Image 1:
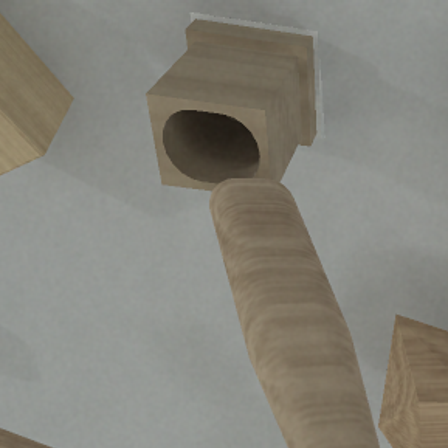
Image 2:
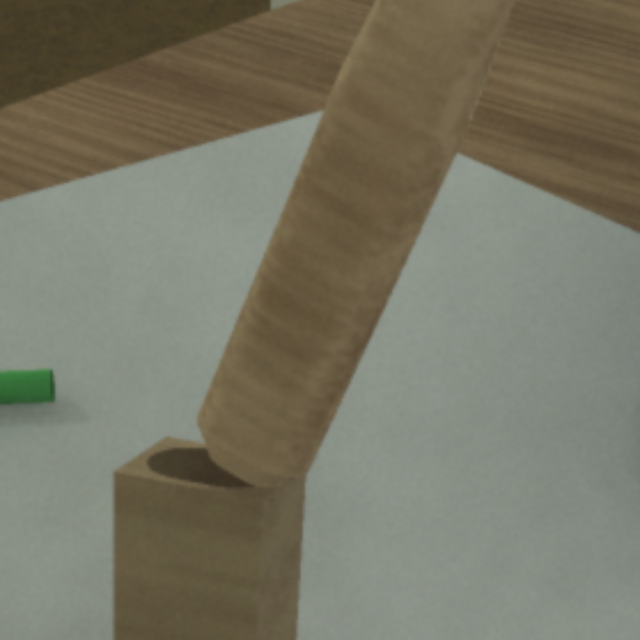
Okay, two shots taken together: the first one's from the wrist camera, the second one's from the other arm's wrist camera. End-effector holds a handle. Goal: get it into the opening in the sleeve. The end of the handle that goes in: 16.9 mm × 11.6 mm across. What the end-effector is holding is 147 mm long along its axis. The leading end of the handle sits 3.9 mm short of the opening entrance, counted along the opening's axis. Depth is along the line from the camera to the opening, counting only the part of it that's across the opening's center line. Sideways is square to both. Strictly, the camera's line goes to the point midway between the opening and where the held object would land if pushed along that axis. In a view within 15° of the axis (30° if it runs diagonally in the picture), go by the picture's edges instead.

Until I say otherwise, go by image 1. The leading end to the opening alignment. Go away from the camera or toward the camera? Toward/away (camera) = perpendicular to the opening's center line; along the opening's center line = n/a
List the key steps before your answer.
Image 1: leading end at (250, 198), opening at (211, 148)
Image 2: leading end at (243, 466), opening at (212, 467)
Let g be the gap along the axis, d the offset away from image 1's camera, and s the offset to the right in image 1
s ≈ 10.5 mm
In image 1 it looks 2.8 mm out along the axis: 0.44 g + 0.89 d - 0.06 s = 2.8
In image 2 it looks 0.2 mm out along the axis: 0.94 g - 0.19 d - 0.29 s = 0.2
Solving: g = 3.8 mm, d = 2.0 mm
Final answer: Toward
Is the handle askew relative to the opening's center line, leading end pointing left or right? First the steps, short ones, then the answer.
Leading end at (250, 198)
50 mm back along its center line: (295, 330)
If it were straight, that would be at (182, 327)
The difference has a component of 96.3 px right
At about 6.61 px/mm, that's 96.3 / 6.61 = 14.6 mm
Its tail end leans asin(14.6 / 50) = 17° that way, so its leading end points left
Final answer: Left
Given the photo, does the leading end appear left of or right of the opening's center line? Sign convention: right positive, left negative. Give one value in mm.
10.5
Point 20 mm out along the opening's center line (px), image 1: (184, 189)
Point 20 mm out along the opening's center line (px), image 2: (216, 331)
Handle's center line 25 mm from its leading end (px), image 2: (312, 309)
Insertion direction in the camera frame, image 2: [-0.09, 0.91, 0.41]
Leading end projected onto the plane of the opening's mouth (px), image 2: (242, 493)
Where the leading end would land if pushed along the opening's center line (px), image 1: (254, 191)
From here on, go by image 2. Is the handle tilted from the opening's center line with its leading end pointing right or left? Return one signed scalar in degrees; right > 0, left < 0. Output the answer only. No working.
-19
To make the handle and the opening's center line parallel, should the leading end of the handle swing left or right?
Right
